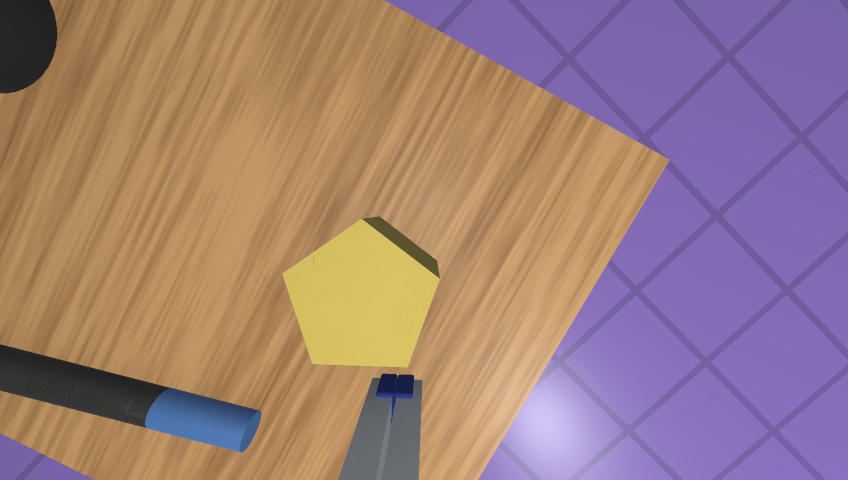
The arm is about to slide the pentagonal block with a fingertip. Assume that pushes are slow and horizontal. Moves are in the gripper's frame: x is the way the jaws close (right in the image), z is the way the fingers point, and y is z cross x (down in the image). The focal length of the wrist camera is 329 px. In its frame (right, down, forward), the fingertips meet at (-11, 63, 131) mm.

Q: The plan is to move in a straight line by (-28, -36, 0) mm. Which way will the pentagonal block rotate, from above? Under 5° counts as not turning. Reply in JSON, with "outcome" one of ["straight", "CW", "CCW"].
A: {"outcome": "CW"}

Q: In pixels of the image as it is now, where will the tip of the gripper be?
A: (327, 307)
